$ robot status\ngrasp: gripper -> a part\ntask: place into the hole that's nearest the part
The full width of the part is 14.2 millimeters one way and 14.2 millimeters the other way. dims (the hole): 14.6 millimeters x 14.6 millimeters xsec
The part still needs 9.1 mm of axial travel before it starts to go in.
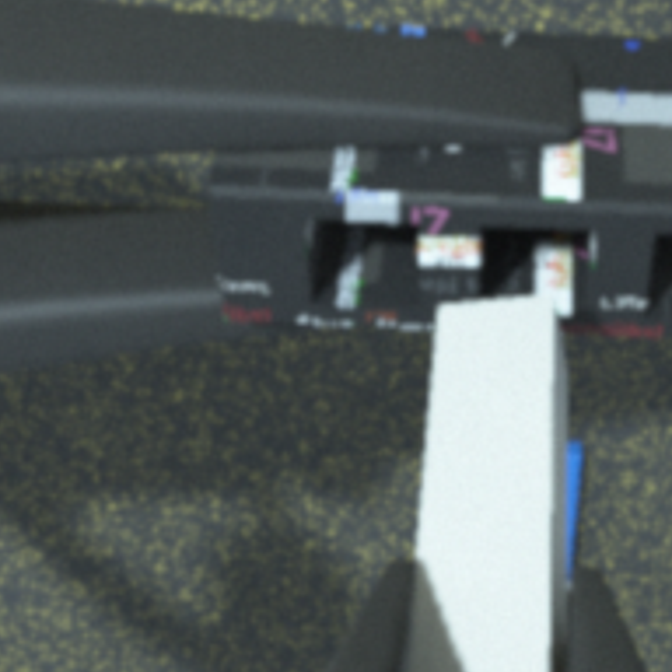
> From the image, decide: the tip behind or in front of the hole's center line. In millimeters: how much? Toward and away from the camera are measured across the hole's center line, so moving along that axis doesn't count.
4 mm behind

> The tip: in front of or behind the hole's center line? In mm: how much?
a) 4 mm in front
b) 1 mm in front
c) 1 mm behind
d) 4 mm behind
d

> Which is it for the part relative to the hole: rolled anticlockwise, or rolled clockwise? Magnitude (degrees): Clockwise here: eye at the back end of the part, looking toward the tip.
11° anticlockwise

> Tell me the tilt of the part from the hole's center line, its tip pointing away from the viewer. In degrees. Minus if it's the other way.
1

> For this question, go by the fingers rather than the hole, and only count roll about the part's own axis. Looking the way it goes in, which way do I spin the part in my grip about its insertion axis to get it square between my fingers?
Clockwise

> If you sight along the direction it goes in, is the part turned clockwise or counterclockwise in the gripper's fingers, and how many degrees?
Counterclockwise, 11 degrees

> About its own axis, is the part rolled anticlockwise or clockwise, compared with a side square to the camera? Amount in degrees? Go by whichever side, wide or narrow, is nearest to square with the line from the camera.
11° anticlockwise
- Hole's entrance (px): (534, 272)
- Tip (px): (504, 342)
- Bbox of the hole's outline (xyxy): [476, 225, 596, 316]
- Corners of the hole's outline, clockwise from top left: (478, 225), (596, 229), (587, 316), (476, 311)
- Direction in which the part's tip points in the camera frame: [0.05, -0.73, 0.69]
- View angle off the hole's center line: 41°
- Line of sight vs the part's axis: 43°
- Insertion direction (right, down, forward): [0.04, -0.74, 0.68]
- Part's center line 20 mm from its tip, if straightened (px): (499, 459)
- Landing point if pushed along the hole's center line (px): (506, 294)
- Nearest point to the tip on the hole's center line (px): (533, 320)
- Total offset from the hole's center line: 5 mm
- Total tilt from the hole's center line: 1°
